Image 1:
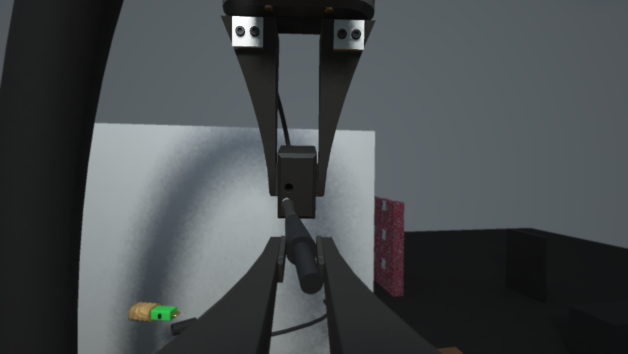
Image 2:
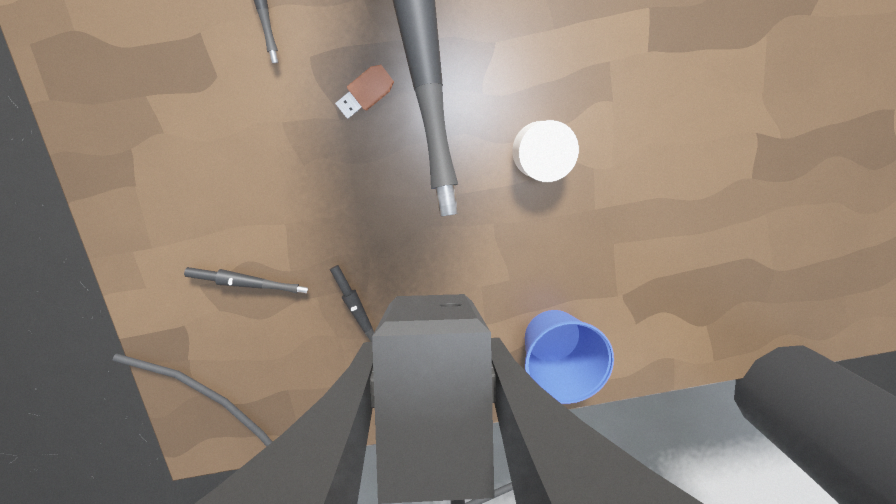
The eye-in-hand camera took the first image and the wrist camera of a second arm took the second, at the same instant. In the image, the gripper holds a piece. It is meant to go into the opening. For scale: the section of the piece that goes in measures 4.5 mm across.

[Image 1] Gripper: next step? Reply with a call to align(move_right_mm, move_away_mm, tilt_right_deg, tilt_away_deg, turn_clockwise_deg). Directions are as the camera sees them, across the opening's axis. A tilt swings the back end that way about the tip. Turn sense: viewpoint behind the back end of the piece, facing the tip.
align(0.1, -1.9, -8, 2, 0)

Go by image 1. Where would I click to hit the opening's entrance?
(288, 187)

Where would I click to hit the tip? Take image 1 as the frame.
(286, 201)

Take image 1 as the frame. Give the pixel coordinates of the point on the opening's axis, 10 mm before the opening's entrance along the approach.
(288, 192)

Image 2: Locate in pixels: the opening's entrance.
(450, 304)

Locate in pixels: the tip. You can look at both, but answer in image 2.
(449, 215)

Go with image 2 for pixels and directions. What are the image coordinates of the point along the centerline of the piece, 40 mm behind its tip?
(421, 44)

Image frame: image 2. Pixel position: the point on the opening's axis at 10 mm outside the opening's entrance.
(449, 262)

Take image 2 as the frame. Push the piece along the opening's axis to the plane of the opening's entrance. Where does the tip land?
(451, 303)

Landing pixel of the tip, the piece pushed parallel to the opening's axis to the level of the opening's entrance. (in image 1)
(288, 191)

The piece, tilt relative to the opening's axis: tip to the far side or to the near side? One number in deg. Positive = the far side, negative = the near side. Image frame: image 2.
1
